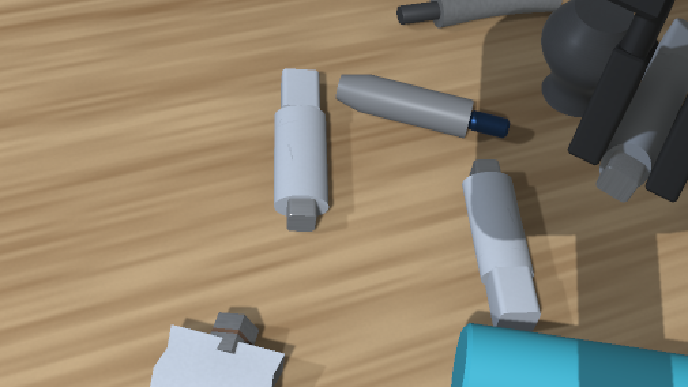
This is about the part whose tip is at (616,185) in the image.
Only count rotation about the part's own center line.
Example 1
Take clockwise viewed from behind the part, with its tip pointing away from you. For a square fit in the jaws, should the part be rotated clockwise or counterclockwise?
clockwise

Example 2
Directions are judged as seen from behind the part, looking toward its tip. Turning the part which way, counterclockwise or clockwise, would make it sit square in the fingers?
clockwise

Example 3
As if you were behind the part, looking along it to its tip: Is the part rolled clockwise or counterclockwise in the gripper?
counterclockwise
